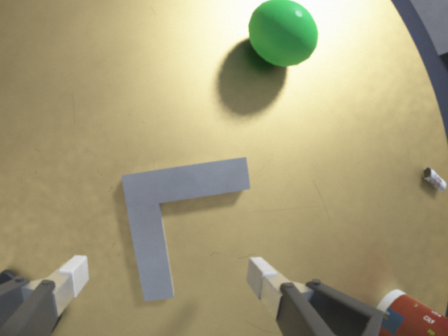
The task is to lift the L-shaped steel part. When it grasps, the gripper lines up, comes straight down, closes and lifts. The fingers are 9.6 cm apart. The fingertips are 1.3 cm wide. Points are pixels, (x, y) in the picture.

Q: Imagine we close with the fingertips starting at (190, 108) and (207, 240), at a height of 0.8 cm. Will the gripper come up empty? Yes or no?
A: No
